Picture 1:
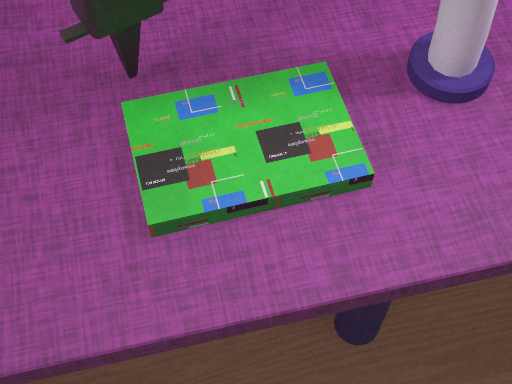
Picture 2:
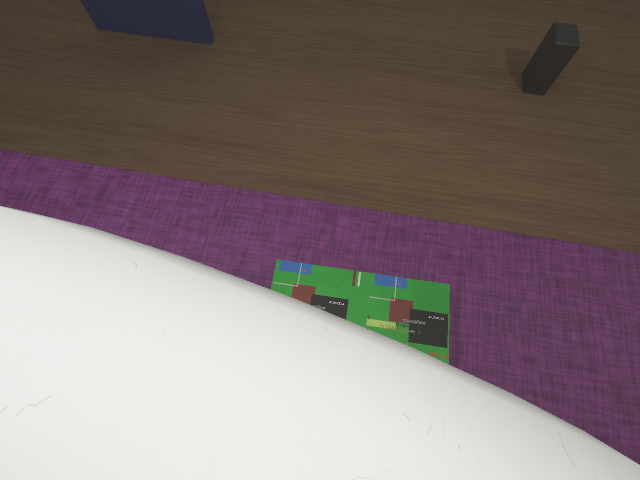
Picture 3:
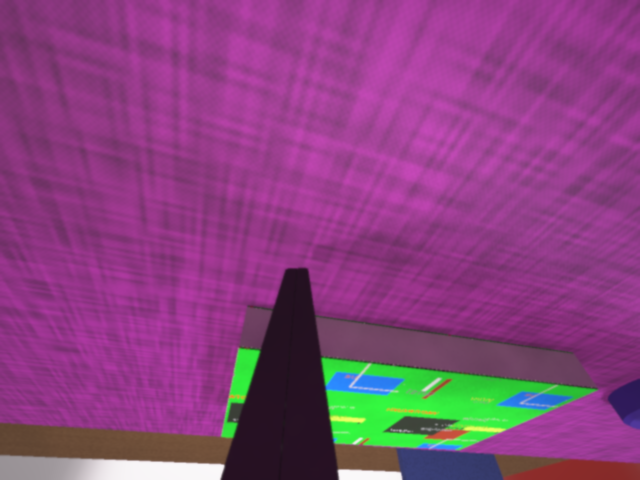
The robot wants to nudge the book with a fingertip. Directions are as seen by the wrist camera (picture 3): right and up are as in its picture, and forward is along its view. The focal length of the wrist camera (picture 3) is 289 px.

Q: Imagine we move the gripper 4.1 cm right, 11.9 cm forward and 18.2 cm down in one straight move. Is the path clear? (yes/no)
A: no
